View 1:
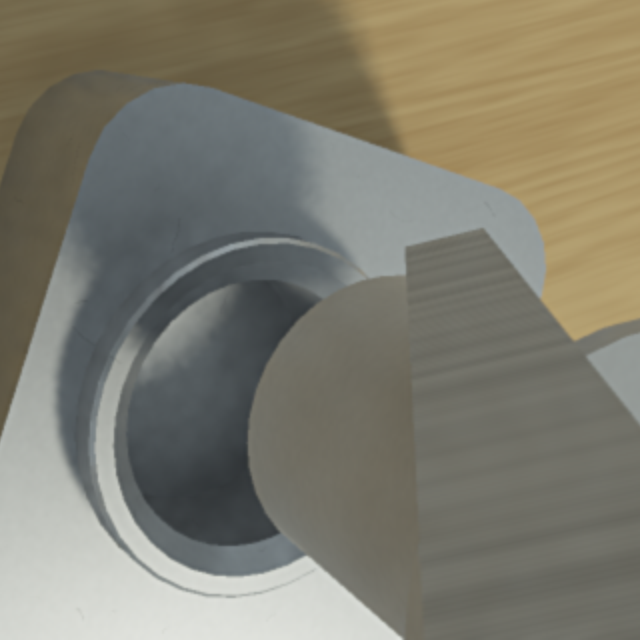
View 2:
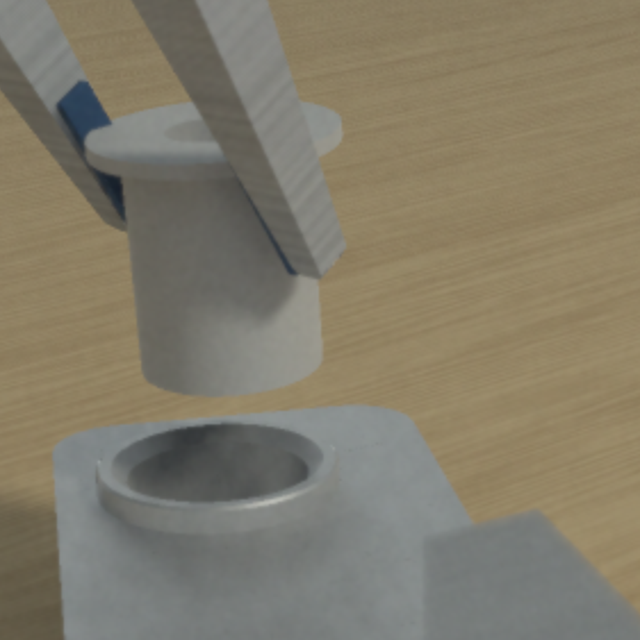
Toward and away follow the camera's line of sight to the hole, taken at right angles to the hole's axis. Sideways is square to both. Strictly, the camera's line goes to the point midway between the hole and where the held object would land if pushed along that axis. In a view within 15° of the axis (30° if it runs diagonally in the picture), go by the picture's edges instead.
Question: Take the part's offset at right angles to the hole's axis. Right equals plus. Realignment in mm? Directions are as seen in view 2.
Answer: -2.7 mm
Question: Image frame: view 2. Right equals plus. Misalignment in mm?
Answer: 2.7 mm
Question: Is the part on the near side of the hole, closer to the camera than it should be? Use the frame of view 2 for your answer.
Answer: No
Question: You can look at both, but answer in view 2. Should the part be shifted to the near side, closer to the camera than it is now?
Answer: Yes
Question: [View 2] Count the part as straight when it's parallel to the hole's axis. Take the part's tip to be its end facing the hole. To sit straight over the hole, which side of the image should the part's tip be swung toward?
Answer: Left
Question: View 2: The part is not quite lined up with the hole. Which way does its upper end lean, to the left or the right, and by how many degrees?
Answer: To the left, 2°
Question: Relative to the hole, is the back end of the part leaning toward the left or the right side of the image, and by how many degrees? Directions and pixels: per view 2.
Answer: Toward the left side, 2 degrees
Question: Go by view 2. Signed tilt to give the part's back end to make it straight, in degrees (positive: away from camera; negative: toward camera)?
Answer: +2°
